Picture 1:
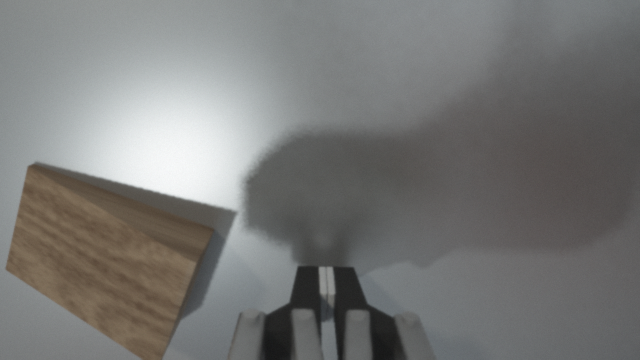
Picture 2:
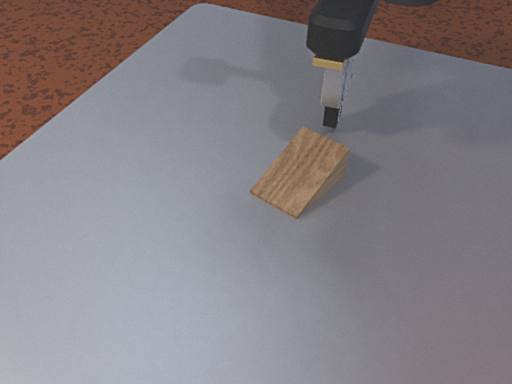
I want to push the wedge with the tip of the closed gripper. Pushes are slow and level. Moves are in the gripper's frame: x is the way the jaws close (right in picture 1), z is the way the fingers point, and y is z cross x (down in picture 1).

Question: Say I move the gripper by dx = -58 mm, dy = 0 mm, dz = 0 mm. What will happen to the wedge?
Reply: It slides along with almost no turn.
